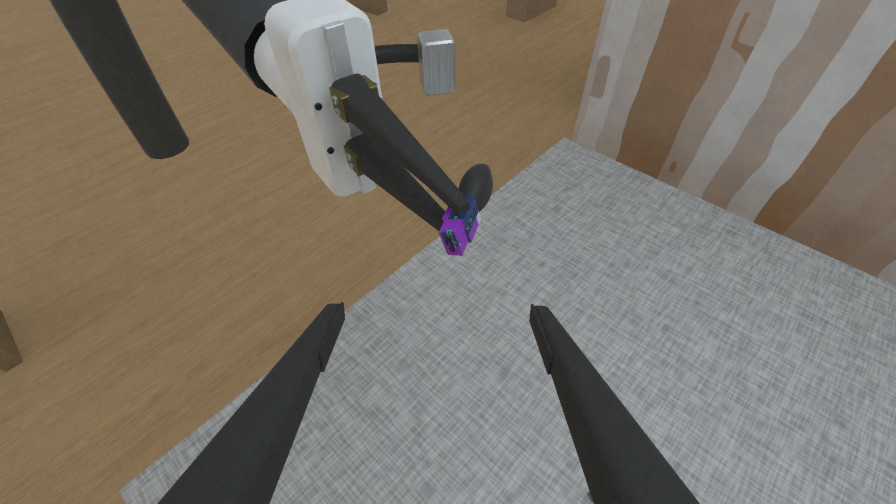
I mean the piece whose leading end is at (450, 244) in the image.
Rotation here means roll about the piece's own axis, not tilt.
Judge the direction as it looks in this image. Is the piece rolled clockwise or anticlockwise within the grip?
Anticlockwise

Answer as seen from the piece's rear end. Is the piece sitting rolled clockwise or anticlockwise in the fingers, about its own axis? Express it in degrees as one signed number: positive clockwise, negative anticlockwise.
16

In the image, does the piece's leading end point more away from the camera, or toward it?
Toward

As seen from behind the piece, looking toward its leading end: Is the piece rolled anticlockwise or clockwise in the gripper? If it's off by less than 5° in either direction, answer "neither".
Clockwise

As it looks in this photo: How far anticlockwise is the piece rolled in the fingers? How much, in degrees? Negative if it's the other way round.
16
